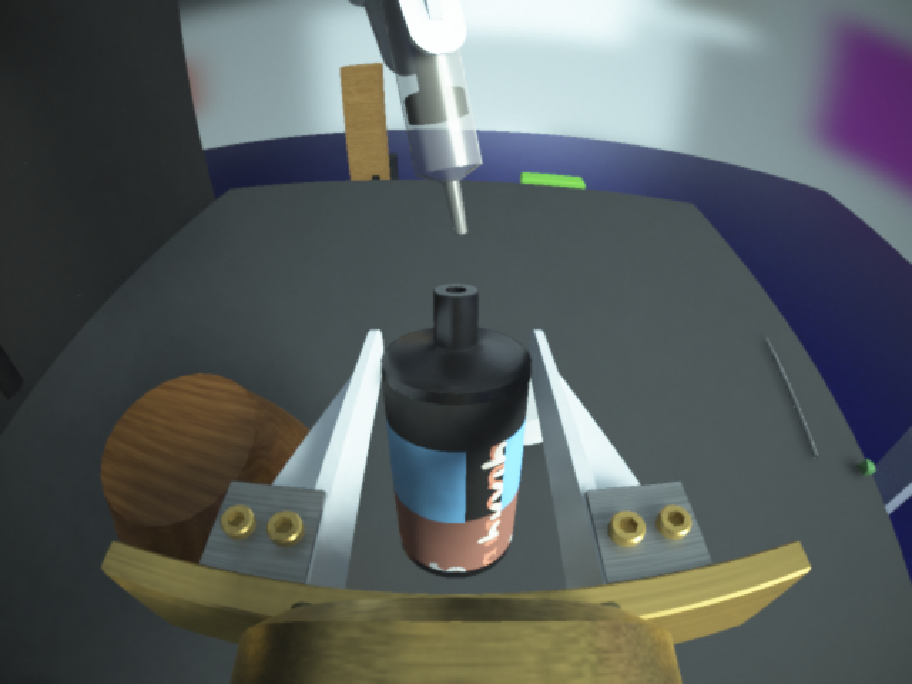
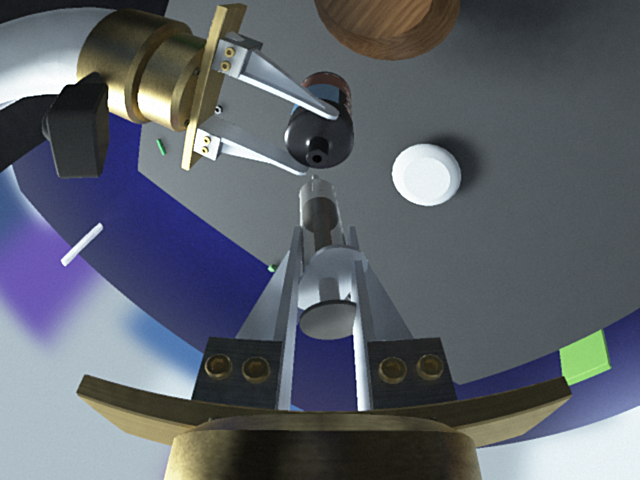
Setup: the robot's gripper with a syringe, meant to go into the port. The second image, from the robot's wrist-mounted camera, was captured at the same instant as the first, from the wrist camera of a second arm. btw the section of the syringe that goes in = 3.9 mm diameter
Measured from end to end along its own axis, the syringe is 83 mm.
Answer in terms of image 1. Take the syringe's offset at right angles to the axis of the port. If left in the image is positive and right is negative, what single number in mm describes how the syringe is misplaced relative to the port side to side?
-1.2 mm

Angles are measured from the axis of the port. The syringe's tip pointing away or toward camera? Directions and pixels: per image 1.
toward

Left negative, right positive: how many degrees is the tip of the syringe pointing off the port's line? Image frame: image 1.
11°
